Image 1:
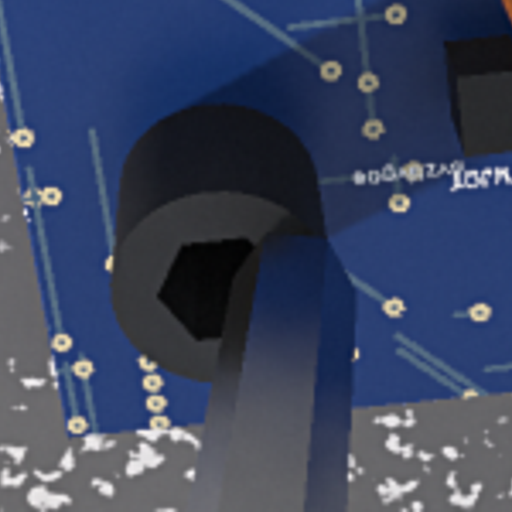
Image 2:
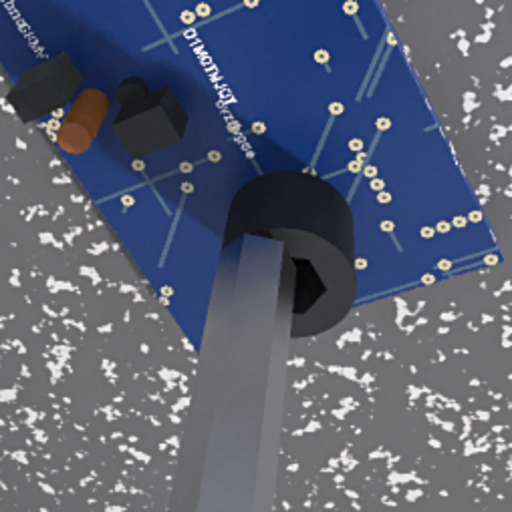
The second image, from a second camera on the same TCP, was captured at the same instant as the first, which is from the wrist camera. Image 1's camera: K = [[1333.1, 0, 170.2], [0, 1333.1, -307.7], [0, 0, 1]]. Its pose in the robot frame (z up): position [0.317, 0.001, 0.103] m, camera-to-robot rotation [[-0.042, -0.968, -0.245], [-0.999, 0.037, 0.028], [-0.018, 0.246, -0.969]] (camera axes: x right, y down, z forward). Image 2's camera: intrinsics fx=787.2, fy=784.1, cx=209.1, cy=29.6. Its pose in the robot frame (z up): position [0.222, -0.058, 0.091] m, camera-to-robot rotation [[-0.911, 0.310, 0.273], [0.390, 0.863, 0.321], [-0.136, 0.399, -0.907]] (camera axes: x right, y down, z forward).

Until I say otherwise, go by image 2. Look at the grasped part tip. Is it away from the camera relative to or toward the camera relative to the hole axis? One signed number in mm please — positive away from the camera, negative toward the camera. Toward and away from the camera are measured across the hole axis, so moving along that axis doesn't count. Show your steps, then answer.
Image 2: tip at [258, 256], hole at [285, 285]
Image 1: tip at [295, 280], hole at [221, 289]
Let g be the gap along the axis, d the offset away from image 2's camera, and s the offset to the right in image 2
s ≈ -3.5 mm
In image 2 it looks -2.9 mm out along the axis: 0.66 g + 0.75 d + 0.02 s = -2.9
In image 1 it looks -0.5 mm out along the axis: 0.62 g - 0.33 d + 0.71 s = -0.5
Solving: g = 0.8 mm, d = -4.5 mm
So: -4.5

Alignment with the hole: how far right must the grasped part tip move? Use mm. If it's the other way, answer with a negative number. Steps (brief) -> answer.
Tip at [258, 256], hole at [285, 285]
Gap along the axis ≈ 0.7 mm
Pushed straight in, it lands at [259, 252]
Its miss has a component of 29.5 px left
Scale that way ≈ 8.53 px/mm
Offset = 29.5 / 8.53 = 3.5 mm
So: 3.5

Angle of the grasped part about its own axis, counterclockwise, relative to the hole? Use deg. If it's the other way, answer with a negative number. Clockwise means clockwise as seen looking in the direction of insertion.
-8

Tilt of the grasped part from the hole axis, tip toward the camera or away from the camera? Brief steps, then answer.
Tip at [258, 256]
20 mm back along its center line: [234, 419]
If it were straight, that would be at [241, 397]
The difference has a component of 25.8 px away from the camera
At about 7.58 px/mm, that's 25.8 / 7.58 = 3.4 mm
Its tail end leans asin(3.4 / 20) = 10° that way, so its tip points toward the camera
So: toward

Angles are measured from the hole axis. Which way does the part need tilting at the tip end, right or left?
Left

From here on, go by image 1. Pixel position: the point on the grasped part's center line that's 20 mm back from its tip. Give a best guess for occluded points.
[270, 478]

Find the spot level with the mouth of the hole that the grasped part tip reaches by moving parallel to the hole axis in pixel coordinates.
[294, 273]
